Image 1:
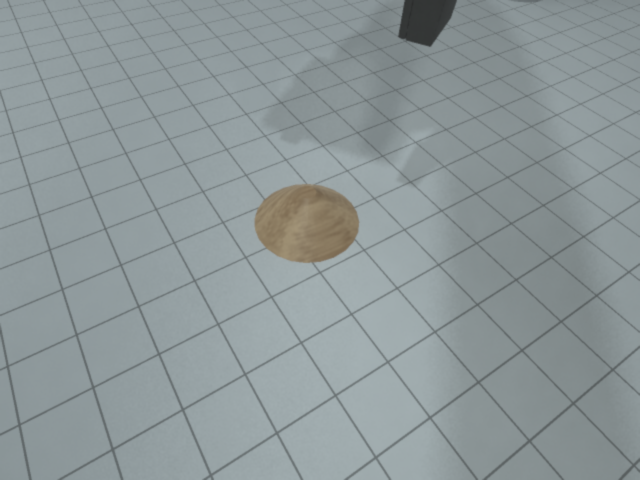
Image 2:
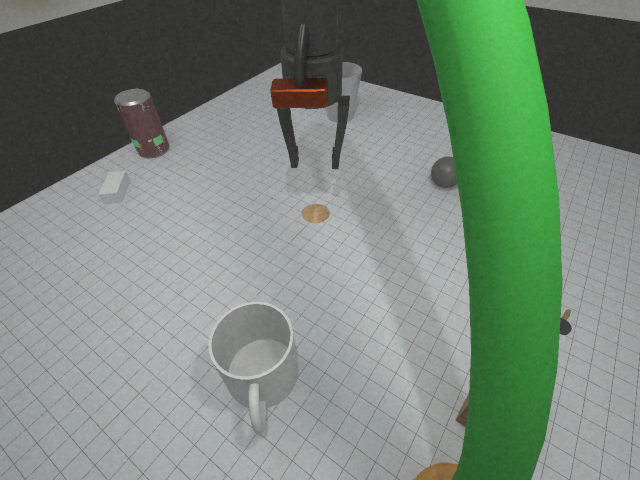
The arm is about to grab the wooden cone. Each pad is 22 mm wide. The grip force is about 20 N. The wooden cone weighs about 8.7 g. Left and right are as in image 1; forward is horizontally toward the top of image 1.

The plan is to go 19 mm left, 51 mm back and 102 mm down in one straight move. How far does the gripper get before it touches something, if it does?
About 108 mm
